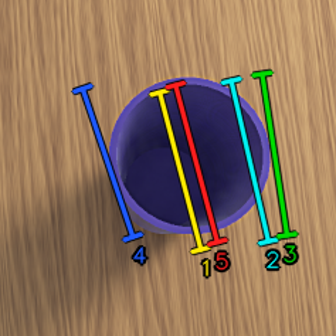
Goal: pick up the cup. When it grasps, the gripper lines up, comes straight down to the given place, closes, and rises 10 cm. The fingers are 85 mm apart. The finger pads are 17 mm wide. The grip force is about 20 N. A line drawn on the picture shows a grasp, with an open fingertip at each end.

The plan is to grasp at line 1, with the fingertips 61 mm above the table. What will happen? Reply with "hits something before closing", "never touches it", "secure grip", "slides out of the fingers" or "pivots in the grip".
secure grip
